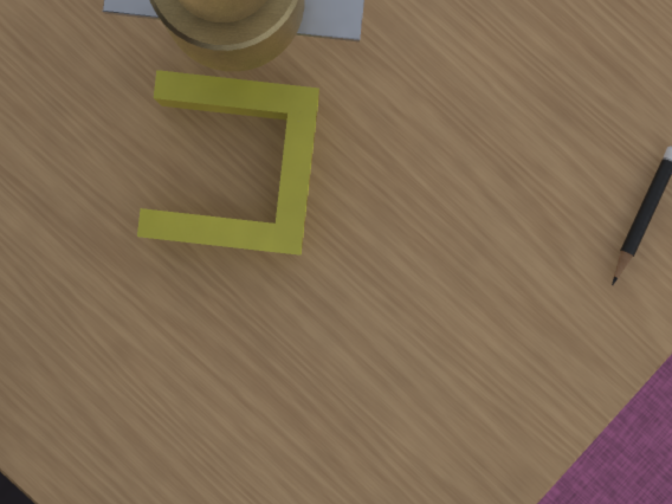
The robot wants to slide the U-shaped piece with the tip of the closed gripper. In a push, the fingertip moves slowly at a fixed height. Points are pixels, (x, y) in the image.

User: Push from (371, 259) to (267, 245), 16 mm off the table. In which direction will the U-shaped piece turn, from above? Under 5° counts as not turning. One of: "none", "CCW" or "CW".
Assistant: CW
